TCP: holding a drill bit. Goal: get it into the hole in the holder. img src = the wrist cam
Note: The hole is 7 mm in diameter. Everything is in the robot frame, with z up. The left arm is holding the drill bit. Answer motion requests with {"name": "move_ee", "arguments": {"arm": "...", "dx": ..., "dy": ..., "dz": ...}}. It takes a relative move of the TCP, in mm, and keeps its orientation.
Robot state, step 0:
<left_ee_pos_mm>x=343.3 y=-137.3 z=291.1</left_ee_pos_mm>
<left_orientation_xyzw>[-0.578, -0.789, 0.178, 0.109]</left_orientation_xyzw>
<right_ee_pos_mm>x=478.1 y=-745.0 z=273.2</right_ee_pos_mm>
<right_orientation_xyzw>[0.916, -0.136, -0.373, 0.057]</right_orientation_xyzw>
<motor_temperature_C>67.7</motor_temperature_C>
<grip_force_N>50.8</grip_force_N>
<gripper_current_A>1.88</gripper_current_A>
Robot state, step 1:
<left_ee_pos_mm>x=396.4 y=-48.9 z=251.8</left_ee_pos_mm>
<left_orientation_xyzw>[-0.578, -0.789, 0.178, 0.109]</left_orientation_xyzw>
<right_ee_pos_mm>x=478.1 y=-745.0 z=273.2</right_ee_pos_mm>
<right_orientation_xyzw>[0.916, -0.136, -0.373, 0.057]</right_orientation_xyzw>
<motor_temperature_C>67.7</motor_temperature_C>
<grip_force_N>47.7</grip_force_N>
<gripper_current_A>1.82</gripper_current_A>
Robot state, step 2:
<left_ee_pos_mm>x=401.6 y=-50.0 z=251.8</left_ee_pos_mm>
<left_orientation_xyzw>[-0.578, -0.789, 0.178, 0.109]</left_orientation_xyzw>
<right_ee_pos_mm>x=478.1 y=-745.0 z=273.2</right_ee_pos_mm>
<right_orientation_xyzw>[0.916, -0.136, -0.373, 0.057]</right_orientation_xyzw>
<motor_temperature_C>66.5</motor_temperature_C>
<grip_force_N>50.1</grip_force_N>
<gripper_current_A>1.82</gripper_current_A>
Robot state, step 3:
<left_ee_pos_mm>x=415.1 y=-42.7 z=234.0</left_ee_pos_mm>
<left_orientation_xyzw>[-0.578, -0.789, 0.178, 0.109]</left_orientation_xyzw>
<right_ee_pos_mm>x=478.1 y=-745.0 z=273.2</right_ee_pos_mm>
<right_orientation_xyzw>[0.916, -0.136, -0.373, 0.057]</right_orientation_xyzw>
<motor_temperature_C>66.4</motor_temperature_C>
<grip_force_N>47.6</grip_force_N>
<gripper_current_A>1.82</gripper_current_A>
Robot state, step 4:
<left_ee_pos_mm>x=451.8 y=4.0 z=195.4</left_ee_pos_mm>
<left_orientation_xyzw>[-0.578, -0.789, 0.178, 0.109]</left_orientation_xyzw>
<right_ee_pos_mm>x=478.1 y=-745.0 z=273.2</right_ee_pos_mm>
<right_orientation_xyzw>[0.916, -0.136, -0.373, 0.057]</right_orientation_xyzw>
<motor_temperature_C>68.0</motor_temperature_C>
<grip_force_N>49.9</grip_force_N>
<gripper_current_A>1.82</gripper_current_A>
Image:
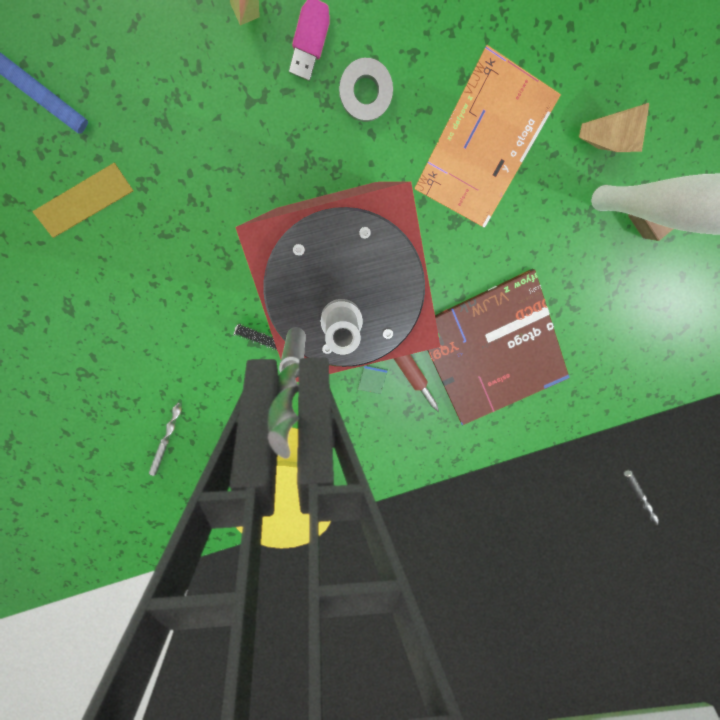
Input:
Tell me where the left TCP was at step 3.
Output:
x=415.1 y=-42.7 z=234.0

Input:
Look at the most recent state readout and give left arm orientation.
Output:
[-0.578, -0.789, 0.178, 0.109]

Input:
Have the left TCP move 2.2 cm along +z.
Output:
{"name": "move_ee", "arguments": {"arm": "left", "dx": 0.0, "dy": 0.0, "dz": 22.0}}
